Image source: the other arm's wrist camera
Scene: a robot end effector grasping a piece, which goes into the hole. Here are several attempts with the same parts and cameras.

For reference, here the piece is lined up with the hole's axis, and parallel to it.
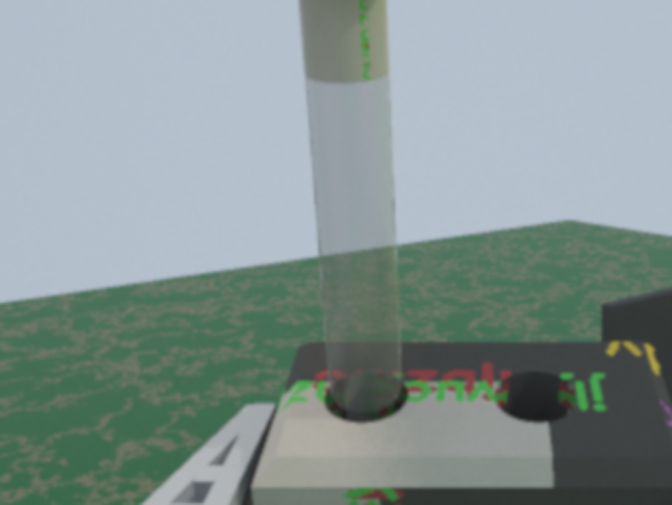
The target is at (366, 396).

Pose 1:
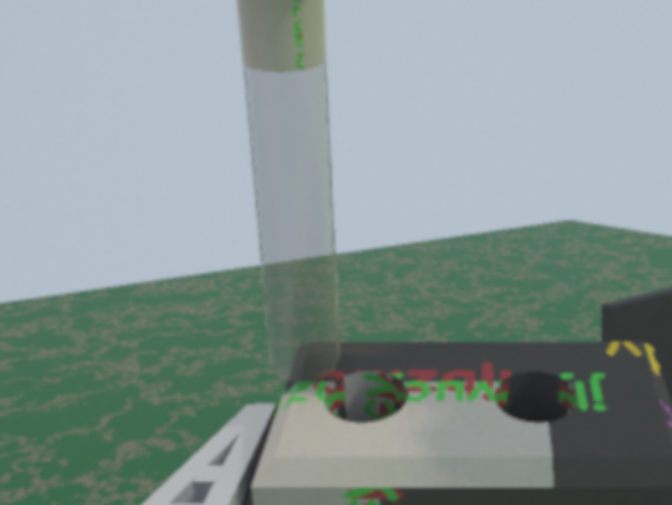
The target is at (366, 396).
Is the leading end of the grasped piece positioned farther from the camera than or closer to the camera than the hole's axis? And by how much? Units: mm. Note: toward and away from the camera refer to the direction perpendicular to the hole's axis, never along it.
Farther, 5.9 mm
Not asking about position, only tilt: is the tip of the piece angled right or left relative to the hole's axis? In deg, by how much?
Left, 1 deg
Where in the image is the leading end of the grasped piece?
(305, 362)
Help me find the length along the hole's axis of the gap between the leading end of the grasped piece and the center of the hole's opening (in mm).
1.4 mm

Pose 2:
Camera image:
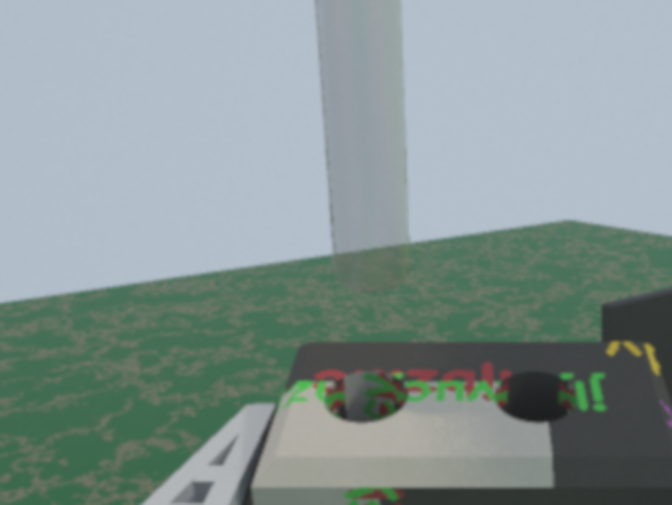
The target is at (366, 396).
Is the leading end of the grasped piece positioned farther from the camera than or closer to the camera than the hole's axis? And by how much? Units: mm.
Farther, 0.3 mm
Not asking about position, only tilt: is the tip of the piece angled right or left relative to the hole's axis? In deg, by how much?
0 deg
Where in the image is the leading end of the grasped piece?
(372, 275)
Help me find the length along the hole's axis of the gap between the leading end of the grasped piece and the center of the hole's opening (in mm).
15.2 mm

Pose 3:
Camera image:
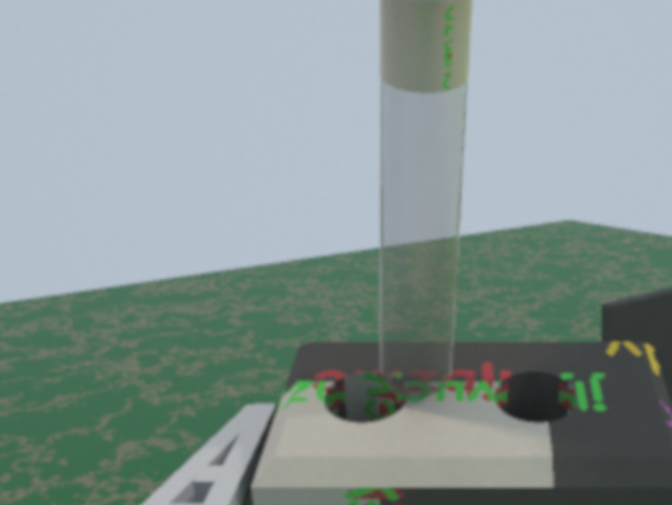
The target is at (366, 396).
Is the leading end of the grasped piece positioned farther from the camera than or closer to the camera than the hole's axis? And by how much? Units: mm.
Farther, 0.9 mm
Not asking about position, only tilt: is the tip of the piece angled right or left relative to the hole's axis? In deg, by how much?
Left, 2 deg
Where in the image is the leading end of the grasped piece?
(416, 375)
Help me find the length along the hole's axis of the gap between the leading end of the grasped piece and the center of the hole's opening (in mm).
1.8 mm

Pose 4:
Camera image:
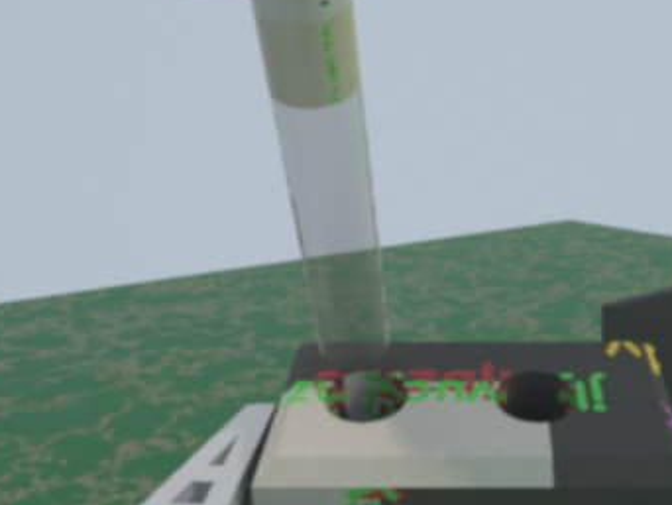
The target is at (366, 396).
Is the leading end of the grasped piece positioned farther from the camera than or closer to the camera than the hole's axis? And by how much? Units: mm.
Farther, 4.9 mm
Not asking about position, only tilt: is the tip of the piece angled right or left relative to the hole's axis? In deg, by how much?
Right, 3 deg
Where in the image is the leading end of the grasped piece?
(354, 344)
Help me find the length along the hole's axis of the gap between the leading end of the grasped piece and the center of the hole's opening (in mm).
3.8 mm

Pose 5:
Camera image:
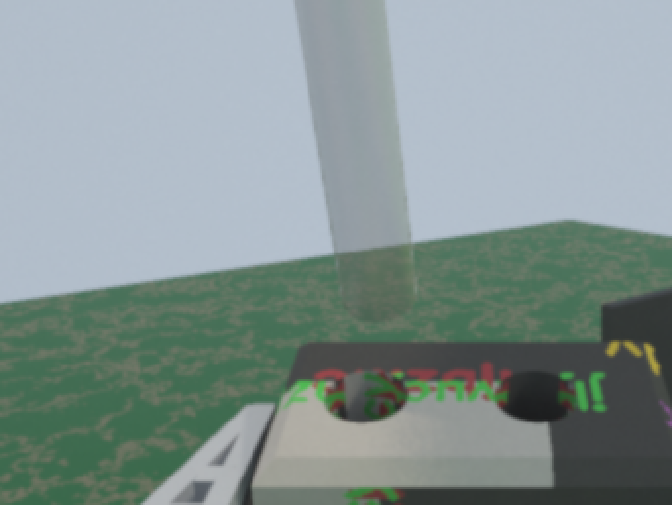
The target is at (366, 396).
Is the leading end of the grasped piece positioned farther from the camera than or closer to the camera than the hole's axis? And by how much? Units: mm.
Farther, 0.6 mm
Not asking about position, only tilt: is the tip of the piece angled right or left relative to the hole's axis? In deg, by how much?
Right, 4 deg
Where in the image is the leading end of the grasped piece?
(380, 302)
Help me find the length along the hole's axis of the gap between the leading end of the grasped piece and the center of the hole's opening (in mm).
11.8 mm

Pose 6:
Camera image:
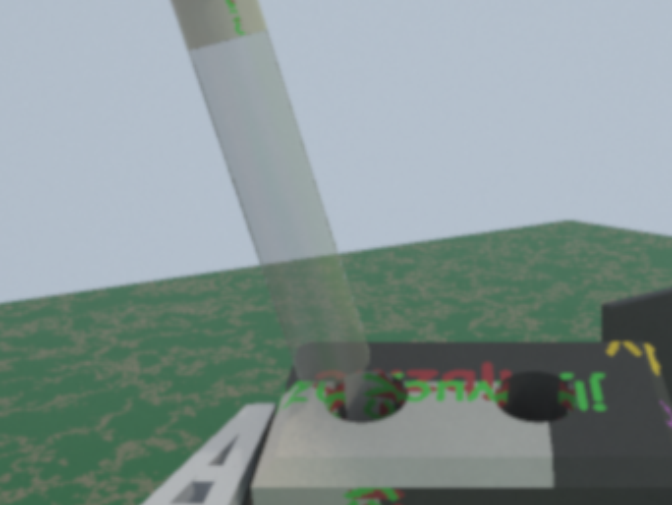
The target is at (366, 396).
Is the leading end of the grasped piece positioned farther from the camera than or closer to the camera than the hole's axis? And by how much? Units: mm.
Closer, 0.7 mm
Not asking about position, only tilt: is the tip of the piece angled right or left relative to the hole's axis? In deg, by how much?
Right, 13 deg
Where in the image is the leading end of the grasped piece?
(336, 371)
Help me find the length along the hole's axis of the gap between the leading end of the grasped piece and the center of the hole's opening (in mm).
4.2 mm

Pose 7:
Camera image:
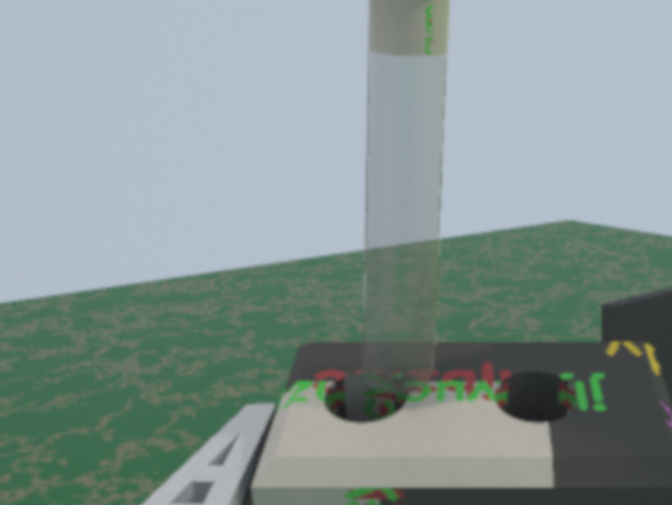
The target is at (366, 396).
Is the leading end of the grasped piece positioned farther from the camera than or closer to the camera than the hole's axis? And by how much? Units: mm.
Farther, 0.9 mm
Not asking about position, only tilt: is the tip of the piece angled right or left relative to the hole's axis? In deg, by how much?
Left, 4 deg
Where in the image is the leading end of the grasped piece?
(397, 377)
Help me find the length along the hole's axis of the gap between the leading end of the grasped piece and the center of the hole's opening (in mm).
1.5 mm
